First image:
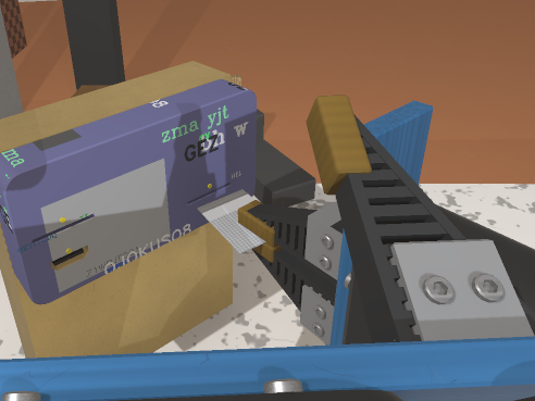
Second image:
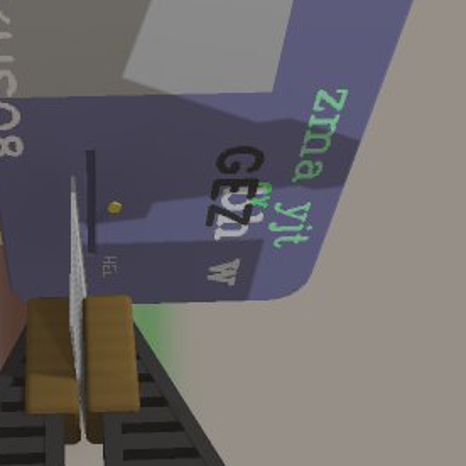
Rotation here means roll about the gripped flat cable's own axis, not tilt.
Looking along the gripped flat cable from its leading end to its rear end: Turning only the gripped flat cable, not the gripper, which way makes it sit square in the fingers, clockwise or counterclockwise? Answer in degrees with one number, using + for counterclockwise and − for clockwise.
4
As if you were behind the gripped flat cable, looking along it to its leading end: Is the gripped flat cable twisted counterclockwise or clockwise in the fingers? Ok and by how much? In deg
4° counterclockwise
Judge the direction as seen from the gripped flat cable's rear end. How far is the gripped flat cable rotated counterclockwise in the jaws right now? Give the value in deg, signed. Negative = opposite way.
4
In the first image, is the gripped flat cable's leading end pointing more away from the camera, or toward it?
away
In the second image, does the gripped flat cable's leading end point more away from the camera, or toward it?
away
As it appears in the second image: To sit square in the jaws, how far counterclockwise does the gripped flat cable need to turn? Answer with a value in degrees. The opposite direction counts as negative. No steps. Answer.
-4
